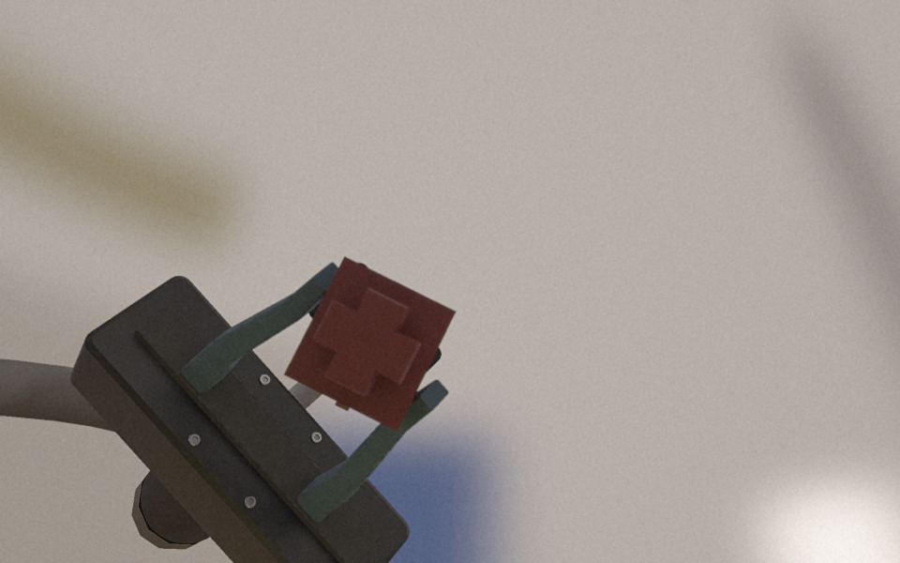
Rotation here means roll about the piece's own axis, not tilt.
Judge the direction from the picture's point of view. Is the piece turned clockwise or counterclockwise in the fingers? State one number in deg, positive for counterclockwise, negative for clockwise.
22
